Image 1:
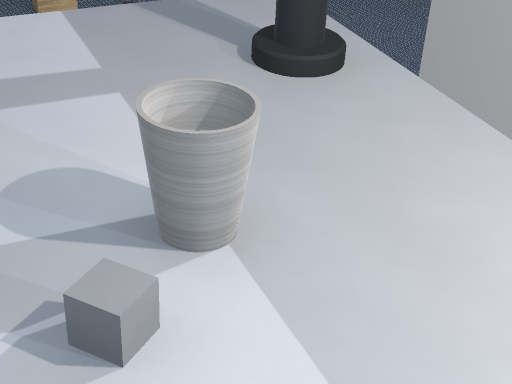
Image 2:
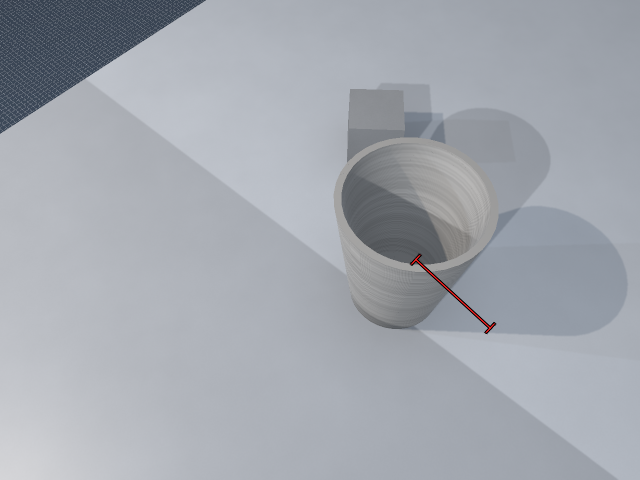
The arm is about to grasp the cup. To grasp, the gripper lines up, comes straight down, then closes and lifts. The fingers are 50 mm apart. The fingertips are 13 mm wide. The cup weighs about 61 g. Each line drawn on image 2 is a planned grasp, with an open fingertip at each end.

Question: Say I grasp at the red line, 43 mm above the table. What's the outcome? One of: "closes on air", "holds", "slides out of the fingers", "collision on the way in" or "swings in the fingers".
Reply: holds

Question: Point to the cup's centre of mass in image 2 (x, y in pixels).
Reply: [402, 251]
